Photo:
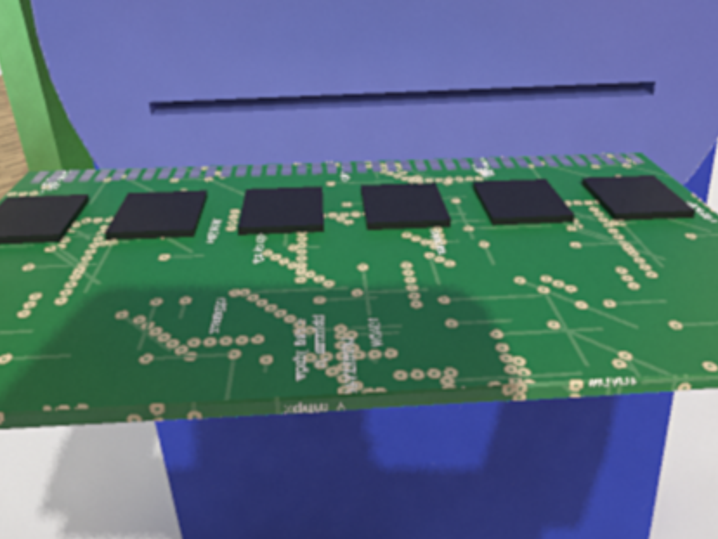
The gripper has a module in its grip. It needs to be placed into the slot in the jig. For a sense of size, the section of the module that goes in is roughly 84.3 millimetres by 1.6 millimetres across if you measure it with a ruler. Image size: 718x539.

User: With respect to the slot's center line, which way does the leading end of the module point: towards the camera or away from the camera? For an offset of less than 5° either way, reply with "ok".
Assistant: ok
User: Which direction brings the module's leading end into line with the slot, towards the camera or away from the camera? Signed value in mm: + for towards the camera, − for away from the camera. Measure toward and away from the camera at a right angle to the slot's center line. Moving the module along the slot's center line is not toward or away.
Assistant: 2.3
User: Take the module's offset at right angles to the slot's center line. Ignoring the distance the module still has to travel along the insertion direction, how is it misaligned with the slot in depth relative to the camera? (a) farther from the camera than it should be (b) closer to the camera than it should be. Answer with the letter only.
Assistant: a
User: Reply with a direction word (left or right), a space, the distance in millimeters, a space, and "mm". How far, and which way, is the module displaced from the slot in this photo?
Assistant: left 7.7 mm
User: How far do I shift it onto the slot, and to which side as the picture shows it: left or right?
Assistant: 7.7 mm to the right
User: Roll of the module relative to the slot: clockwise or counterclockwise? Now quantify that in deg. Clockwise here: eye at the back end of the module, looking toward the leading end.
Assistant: clockwise, 2.9°
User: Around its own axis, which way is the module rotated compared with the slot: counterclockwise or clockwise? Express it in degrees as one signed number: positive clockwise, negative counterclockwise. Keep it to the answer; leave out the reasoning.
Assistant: 2.9
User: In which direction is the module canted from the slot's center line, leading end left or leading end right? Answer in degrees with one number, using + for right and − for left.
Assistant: -5.8
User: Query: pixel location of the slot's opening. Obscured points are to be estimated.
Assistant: (397, 98)
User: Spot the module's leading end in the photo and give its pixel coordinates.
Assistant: (344, 166)
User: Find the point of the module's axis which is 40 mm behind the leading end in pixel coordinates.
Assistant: (368, 359)
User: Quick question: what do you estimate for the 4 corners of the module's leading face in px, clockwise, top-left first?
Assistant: (43, 170), (627, 152), (626, 162), (46, 181)
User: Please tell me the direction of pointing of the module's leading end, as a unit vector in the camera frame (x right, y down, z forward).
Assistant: [-0.08, -0.37, 0.93]
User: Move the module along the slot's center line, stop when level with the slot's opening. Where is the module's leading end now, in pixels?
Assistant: (352, 109)
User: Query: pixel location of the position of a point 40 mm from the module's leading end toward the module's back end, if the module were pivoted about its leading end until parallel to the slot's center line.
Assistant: (318, 370)
